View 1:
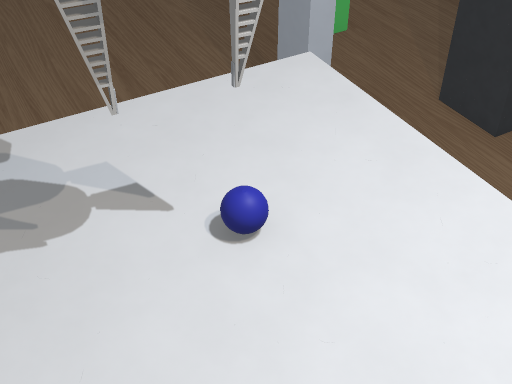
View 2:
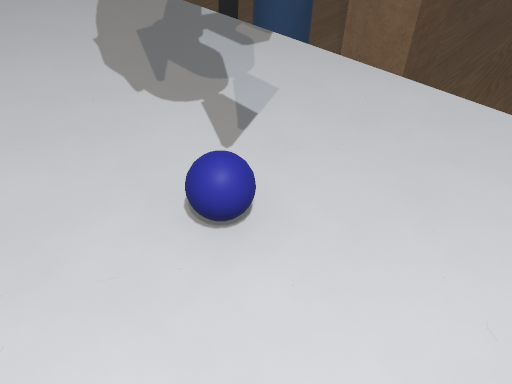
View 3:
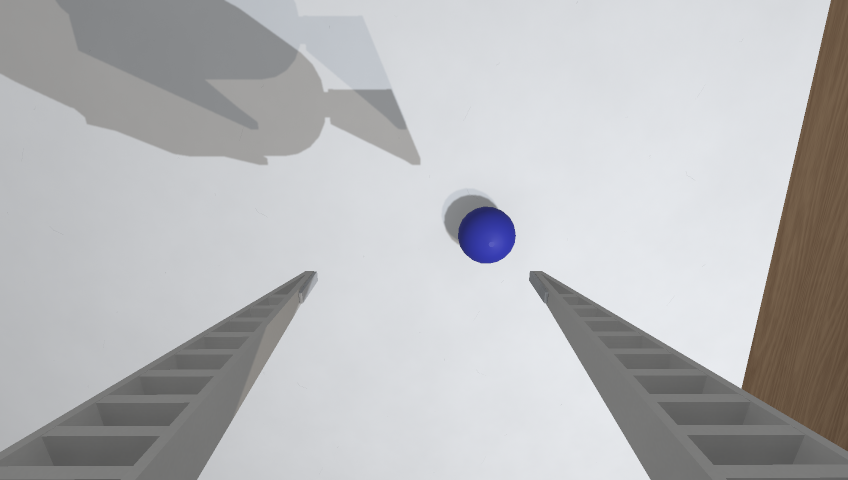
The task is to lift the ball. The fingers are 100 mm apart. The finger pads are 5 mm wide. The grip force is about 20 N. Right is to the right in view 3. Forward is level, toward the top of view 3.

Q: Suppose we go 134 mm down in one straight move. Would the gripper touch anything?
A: Yes
